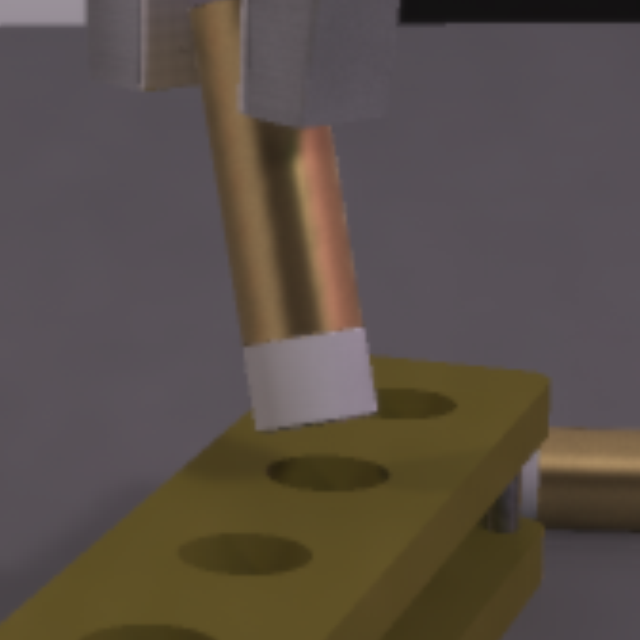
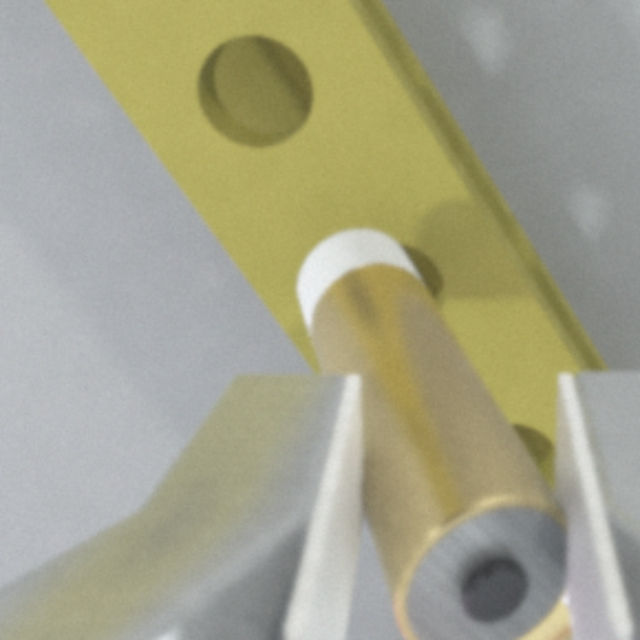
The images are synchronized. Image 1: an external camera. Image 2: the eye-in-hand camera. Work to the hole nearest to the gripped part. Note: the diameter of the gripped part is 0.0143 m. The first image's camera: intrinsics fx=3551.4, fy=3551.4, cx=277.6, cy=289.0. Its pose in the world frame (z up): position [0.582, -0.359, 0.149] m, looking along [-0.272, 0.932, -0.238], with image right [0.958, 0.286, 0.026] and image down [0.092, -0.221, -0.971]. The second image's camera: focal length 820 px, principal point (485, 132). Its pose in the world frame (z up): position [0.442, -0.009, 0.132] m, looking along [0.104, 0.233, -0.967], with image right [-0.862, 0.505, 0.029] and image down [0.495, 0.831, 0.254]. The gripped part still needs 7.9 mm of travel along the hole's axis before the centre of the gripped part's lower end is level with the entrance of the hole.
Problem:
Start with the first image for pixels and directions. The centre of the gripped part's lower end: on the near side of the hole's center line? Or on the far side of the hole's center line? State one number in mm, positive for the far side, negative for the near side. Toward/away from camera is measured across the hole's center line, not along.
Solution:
-7
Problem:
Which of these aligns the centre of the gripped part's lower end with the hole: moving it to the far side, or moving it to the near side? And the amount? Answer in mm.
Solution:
7 mm to the far side
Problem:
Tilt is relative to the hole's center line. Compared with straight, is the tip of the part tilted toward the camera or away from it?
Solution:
The tip is tilted 15.0° toward the camera.
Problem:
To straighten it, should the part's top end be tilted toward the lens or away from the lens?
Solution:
Toward the lens, 15.0 degrees.
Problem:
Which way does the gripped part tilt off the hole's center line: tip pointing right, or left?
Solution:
Right
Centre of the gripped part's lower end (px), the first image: (317, 424)
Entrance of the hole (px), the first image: (327, 473)
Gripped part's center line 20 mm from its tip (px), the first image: (289, 253)
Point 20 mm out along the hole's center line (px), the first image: (332, 309)
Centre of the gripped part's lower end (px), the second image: (354, 280)
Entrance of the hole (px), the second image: (391, 292)
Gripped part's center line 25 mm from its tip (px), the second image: (404, 390)
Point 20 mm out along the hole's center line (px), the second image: (377, 370)
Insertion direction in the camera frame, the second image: [-0.03, -0.25, 0.97]
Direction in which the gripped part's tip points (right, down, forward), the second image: [-0.34, -0.28, 0.90]
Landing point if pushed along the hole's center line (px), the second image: (362, 255)
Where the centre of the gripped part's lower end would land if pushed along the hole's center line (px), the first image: (315, 489)
